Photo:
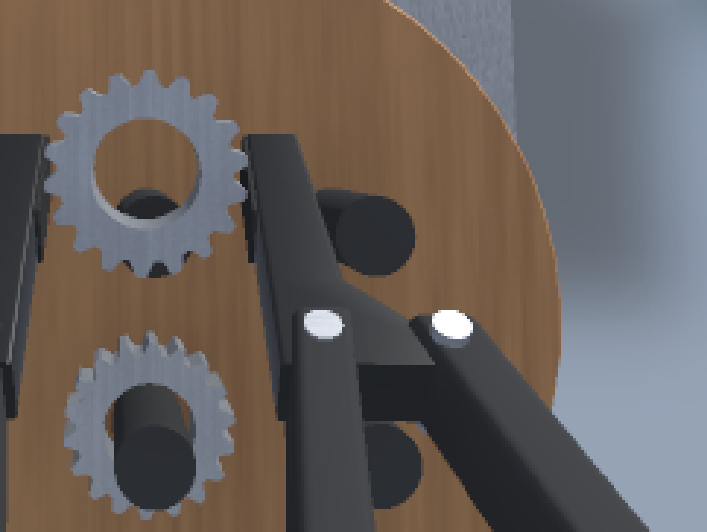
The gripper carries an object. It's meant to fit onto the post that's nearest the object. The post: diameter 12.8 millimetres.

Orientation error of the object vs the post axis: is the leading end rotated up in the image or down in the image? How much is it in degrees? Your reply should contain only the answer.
up, 4°
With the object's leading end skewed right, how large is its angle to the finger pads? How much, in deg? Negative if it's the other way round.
0
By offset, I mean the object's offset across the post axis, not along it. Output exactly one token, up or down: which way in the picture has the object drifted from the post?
up
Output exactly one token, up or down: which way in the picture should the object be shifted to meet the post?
down
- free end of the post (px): [154, 236]
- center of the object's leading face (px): [145, 167]
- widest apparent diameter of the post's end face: 82 px
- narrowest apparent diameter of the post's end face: 80 px
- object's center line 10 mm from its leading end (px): [145, 173]
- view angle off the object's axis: 5°
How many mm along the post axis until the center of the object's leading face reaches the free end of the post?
Hard to tell from nearly end-on: probably 0 to 13 mm. A look from the side would settle it.
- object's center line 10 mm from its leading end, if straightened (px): [148, 168]
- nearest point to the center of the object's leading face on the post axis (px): [155, 238]
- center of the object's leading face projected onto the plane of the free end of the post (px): [144, 167]
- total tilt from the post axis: 4°
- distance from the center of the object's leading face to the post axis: 11.0 mm
